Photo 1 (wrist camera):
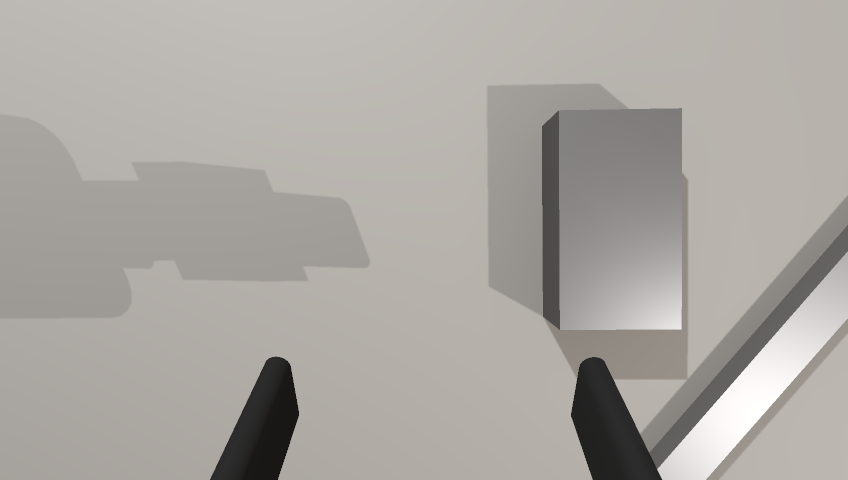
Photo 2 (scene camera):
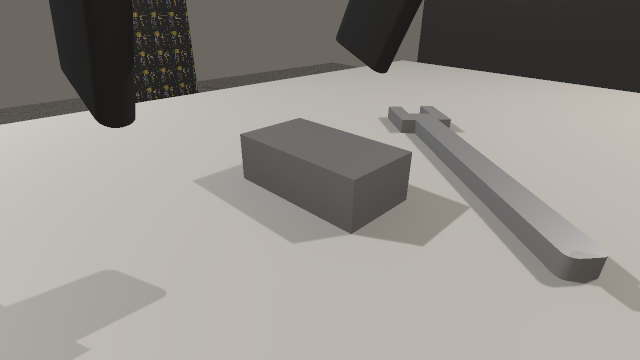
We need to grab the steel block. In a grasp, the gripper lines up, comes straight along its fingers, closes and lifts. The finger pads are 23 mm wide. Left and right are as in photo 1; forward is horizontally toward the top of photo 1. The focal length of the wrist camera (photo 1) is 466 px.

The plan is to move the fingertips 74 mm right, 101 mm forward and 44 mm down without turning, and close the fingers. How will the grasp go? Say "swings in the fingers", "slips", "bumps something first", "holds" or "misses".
misses
